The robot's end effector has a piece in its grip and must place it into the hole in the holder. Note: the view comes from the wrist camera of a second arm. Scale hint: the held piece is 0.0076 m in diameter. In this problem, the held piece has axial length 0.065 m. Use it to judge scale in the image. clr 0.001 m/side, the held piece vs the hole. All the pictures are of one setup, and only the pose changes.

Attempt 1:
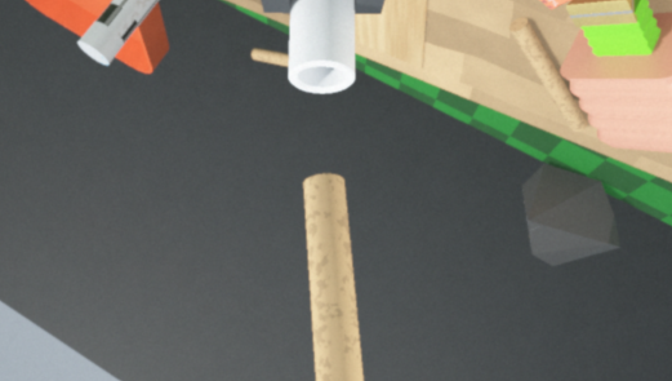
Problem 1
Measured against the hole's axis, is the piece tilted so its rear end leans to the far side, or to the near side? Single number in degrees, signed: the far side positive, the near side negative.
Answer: -7
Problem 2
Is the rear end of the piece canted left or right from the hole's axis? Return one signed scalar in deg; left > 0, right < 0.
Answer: -5
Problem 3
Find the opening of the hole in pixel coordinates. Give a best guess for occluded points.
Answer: (321, 78)
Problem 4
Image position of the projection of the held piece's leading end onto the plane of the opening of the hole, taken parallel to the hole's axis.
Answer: (325, 77)

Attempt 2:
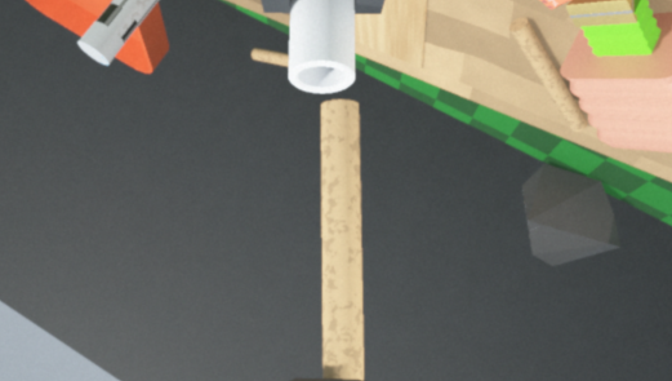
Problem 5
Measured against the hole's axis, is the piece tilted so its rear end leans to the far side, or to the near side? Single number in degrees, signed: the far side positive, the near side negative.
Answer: 9
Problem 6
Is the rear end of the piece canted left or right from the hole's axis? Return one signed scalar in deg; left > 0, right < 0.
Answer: -1
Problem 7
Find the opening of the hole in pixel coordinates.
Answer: (321, 78)
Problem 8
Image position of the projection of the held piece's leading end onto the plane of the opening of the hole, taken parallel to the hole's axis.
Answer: (339, 85)

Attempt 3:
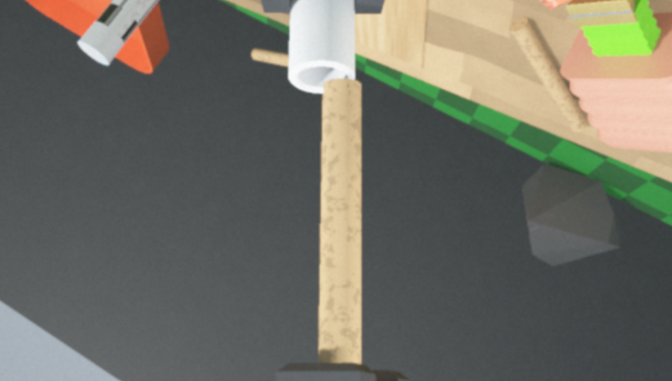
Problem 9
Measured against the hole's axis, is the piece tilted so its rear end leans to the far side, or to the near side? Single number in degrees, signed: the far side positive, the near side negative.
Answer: 6
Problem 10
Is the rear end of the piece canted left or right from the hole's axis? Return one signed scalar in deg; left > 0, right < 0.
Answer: 0
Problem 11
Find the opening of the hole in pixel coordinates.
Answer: (321, 78)
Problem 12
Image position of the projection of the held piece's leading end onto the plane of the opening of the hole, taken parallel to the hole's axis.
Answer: (341, 80)

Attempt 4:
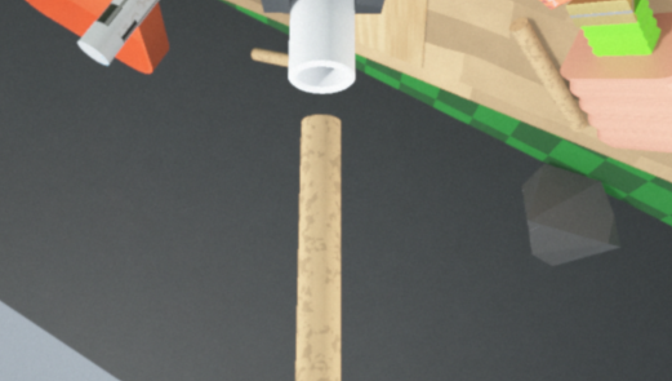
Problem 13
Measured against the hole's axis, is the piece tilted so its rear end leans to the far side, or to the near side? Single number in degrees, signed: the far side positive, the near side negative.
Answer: 0
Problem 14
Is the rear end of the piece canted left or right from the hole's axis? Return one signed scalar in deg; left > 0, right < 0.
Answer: 0
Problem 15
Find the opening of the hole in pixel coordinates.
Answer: (321, 78)
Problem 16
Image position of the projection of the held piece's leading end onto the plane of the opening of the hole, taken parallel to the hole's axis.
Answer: (321, 78)

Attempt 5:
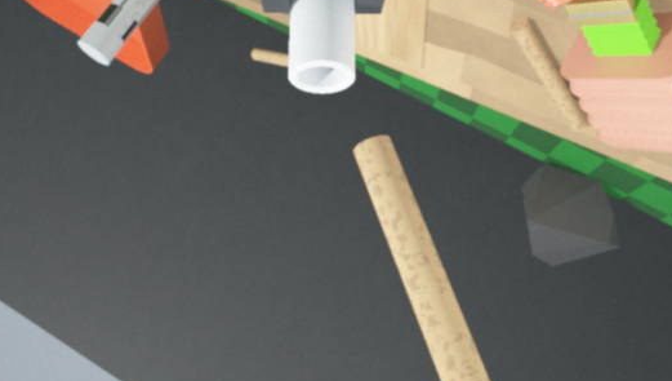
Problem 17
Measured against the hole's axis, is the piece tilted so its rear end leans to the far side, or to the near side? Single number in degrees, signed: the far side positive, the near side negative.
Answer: -2
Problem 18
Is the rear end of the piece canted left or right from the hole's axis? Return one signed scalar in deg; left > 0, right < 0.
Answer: -19
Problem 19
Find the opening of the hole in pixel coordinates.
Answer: (321, 78)
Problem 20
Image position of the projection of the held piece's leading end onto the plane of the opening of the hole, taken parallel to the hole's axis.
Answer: (370, 86)

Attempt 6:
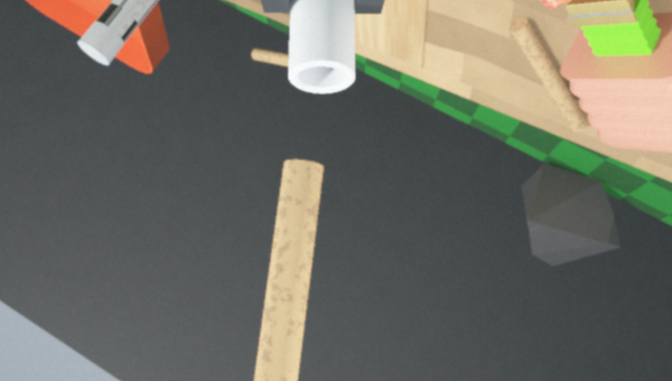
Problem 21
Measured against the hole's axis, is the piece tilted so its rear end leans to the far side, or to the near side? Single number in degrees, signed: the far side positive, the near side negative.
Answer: 6
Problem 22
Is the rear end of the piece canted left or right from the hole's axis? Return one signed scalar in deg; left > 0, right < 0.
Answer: 6
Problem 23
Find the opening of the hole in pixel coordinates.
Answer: (321, 78)
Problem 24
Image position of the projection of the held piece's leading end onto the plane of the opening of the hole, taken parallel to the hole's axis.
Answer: (305, 82)

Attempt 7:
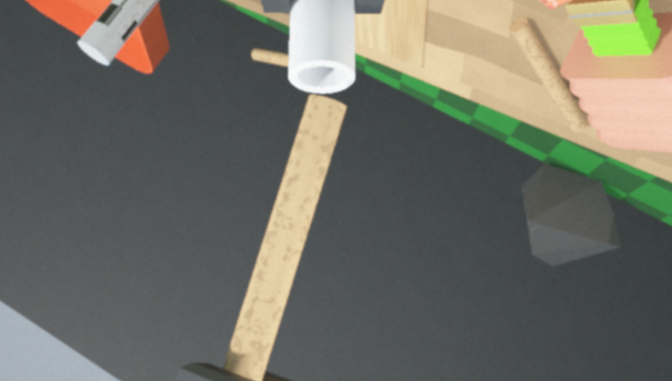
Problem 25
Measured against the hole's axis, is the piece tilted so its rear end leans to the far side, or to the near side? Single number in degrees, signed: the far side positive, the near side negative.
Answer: 14
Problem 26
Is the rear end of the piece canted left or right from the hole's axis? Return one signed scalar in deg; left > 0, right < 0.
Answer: 17
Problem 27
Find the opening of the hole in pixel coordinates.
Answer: (321, 78)
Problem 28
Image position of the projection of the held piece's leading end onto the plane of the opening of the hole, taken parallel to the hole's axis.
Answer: (327, 77)

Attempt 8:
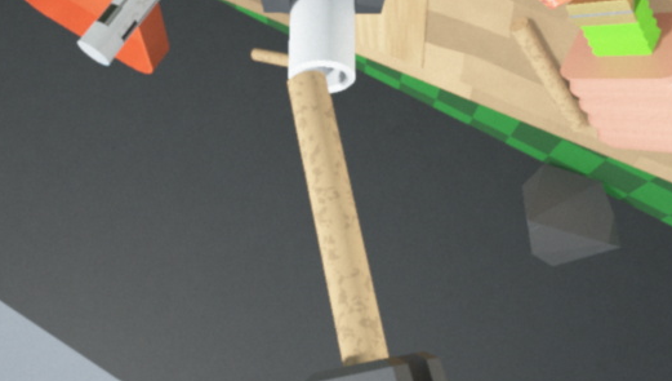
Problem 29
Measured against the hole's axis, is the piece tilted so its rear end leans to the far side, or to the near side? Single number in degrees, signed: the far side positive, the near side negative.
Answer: -1
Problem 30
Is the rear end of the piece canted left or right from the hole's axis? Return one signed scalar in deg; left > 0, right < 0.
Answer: -12
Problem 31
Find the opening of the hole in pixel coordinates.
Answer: (321, 78)
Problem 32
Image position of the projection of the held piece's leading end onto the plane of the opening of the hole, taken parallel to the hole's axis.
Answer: (307, 73)
